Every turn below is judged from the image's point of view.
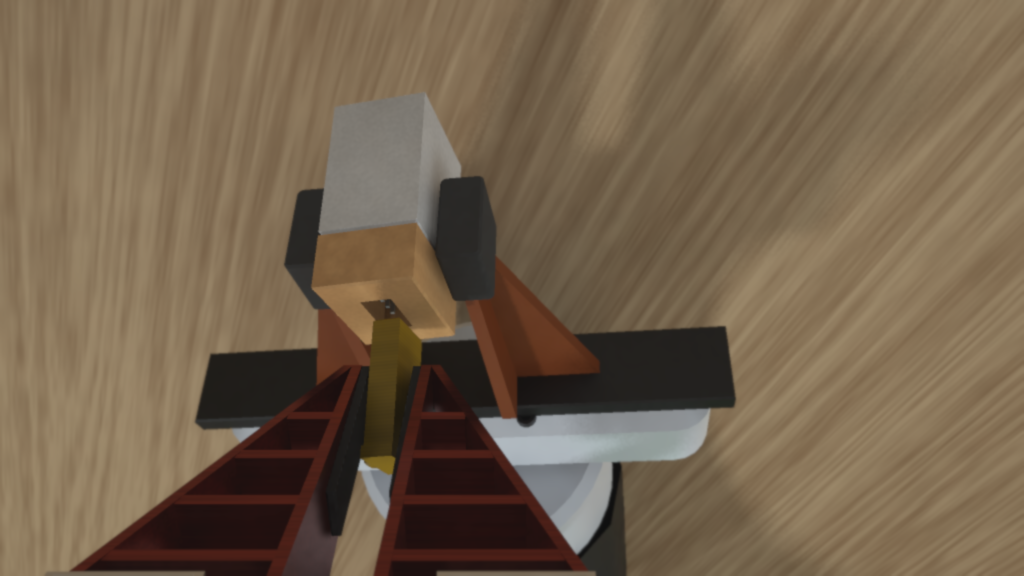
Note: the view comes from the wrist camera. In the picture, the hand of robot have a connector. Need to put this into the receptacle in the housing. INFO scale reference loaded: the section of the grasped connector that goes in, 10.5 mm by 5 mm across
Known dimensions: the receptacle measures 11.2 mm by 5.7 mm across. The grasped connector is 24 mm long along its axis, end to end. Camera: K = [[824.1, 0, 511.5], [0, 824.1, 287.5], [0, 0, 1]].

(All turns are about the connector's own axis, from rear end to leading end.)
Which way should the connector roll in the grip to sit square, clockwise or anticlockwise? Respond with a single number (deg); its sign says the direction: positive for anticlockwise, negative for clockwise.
-15
